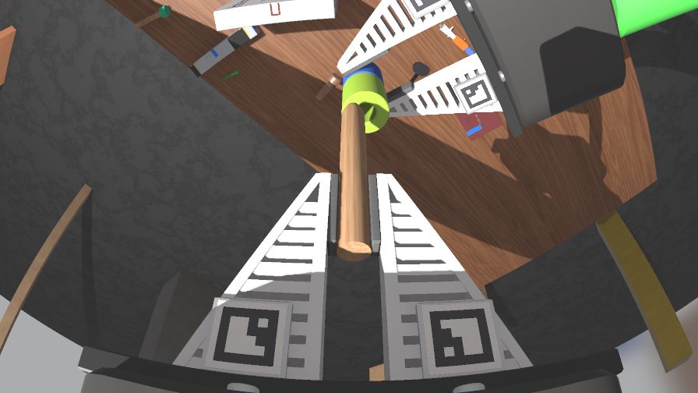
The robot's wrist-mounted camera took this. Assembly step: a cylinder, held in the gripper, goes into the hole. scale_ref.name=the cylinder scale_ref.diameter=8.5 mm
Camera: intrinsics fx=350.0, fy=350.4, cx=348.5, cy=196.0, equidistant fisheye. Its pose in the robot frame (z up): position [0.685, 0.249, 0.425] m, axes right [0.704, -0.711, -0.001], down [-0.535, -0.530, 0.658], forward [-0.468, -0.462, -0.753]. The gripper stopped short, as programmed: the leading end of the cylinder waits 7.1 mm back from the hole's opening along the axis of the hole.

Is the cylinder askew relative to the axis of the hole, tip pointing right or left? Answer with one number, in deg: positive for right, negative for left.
0.4

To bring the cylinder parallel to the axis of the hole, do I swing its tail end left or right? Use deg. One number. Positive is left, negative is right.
-0.4

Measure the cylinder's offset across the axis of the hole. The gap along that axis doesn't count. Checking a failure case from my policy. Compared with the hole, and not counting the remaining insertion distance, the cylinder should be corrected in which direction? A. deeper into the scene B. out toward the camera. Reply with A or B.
A

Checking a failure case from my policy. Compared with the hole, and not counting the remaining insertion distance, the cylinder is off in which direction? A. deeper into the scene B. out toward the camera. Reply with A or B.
B

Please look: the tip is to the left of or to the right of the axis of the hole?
Left

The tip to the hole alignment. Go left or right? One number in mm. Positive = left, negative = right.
-4.9

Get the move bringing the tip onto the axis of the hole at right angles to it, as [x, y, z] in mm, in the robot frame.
[-0.5, -7.9, 0.0]

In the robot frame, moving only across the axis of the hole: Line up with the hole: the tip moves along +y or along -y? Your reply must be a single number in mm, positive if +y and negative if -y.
-7.9

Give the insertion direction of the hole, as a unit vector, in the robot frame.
[0.00, 0.00, -1.00]

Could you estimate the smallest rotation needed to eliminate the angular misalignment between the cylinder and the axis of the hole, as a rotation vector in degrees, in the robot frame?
[-3, 3, 0]

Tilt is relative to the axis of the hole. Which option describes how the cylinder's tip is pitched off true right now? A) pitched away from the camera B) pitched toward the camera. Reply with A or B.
B
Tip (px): [353, 108]
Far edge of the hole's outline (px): [366, 122]
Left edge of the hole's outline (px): [355, 113]
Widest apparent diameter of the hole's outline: 21 px
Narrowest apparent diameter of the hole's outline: 19 px
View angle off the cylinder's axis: 31.0°
